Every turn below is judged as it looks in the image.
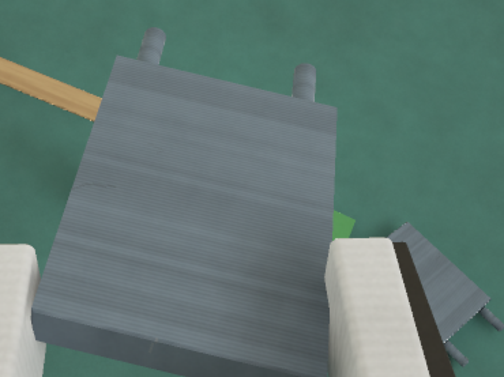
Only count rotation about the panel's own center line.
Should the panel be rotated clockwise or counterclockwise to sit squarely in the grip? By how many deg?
Counterclockwise, 11°
